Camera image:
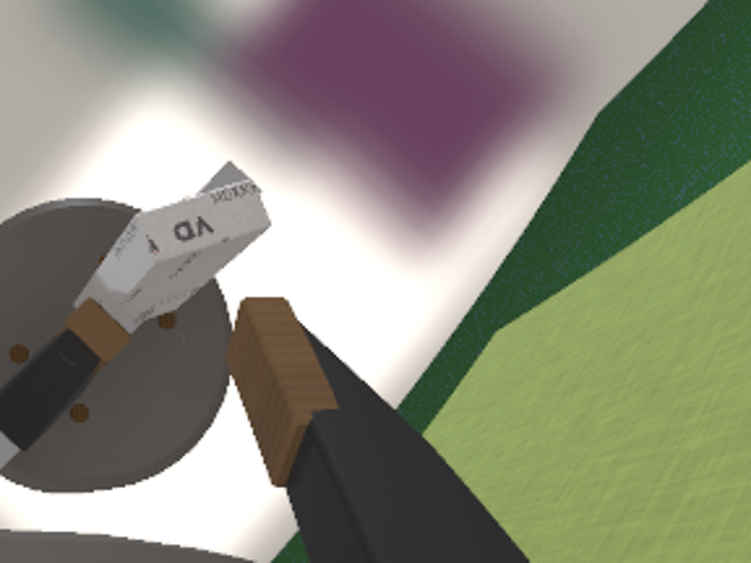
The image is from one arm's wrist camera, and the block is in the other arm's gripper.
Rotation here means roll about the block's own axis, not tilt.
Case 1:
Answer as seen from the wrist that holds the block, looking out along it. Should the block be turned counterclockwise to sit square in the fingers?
no

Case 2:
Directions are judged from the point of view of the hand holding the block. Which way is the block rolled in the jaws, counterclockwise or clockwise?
counterclockwise

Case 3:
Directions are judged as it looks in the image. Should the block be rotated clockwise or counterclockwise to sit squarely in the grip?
counterclockwise

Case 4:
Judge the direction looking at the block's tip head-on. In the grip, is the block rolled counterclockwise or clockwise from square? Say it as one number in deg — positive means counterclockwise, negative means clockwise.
-27
